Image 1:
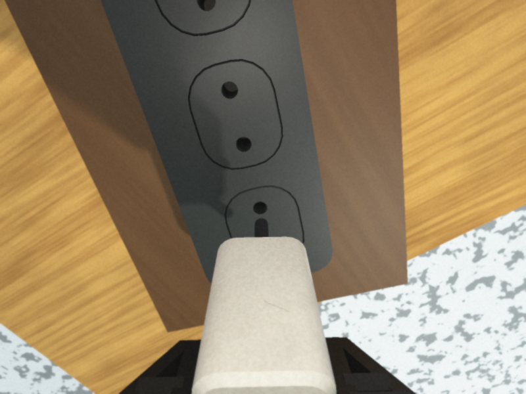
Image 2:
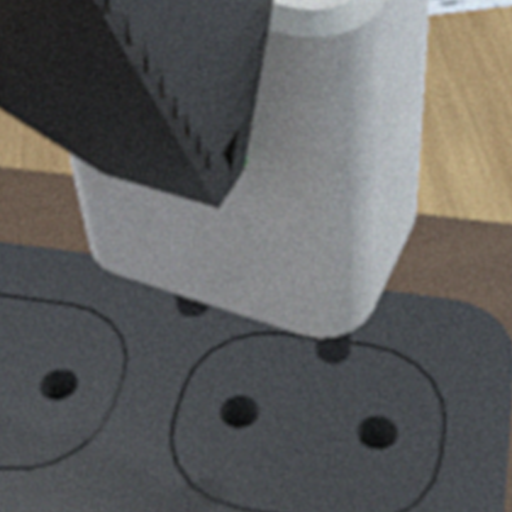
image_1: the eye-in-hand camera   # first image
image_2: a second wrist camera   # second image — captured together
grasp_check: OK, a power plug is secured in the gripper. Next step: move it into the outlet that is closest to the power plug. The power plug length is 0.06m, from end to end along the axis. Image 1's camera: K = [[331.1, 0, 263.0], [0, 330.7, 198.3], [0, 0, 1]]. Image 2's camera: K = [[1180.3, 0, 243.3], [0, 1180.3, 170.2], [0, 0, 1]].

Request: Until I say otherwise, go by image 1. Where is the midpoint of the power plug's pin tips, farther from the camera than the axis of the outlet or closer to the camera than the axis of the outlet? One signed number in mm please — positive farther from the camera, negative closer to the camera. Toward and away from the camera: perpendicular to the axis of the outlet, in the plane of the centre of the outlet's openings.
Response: -4.8
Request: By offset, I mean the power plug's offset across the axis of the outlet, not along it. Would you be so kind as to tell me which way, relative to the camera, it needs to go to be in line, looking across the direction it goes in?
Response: Away from the camera
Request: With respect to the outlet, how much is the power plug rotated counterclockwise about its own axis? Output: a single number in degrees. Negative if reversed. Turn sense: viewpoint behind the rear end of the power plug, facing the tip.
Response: -12
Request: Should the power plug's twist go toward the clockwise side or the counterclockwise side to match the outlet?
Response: counterclockwise
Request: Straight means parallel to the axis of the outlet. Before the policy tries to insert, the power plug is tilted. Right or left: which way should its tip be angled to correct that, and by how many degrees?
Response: Left, 2 degrees
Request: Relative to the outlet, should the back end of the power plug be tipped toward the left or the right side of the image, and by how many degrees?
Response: Toward the right side, 2 degrees
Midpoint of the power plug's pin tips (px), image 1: [261, 247]
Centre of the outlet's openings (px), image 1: [265, 228]
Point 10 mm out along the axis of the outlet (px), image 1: [266, 242]
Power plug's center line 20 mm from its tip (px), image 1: [262, 287]
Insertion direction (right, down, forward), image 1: [-0.04, -0.43, 0.90]
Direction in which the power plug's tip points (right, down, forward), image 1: [-0.01, -0.45, 0.89]
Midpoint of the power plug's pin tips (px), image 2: [261, 328]
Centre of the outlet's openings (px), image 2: [307, 421]
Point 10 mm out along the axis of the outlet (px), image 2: [305, 376]
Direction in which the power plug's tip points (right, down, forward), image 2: [0.06, 0.71, 0.71]
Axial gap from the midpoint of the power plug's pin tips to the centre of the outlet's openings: 20.3 mm
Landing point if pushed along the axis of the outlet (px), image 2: [269, 423]
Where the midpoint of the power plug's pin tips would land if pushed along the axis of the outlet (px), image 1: [259, 218]
